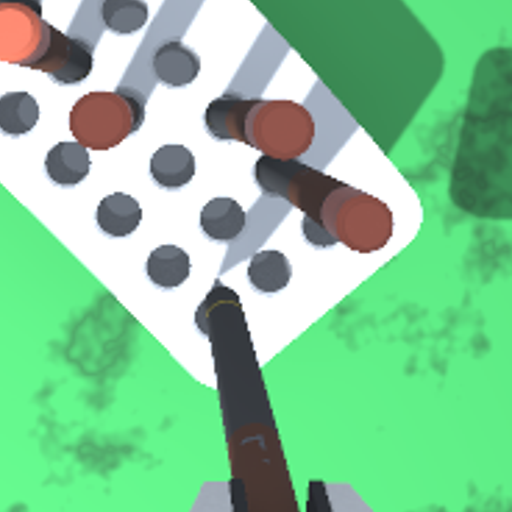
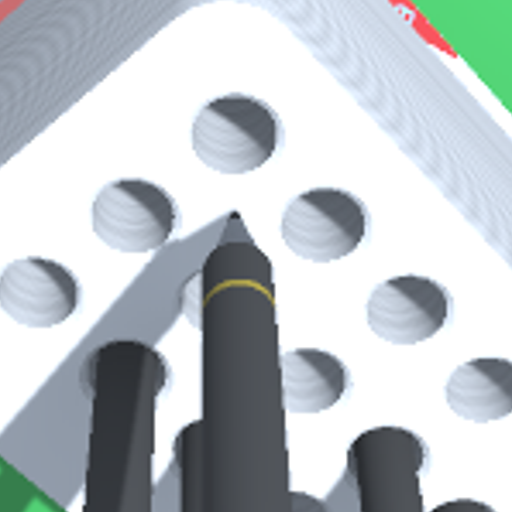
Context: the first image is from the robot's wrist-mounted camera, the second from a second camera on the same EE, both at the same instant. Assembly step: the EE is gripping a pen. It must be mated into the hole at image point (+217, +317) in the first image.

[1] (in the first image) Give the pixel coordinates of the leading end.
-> [216, 280]
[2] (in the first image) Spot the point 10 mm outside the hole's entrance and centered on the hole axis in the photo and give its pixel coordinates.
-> [220, 327]
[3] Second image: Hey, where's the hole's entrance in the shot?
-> [233, 139]
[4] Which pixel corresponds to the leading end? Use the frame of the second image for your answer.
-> [235, 212]
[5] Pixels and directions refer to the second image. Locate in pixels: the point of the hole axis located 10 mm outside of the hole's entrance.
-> [235, 177]
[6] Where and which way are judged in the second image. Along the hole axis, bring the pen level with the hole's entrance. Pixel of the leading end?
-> [234, 208]
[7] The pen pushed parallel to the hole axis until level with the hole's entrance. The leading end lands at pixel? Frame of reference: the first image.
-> [216, 279]
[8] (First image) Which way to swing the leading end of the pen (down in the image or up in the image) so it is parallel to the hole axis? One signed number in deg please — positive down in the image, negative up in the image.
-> 6
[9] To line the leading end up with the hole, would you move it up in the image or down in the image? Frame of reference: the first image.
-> Down
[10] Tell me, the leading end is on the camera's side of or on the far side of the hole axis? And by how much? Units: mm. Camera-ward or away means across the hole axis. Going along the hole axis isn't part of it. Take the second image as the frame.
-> Far side, 9.5 mm
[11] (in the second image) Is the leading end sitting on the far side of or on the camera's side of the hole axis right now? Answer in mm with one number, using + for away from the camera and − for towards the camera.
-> 9.5
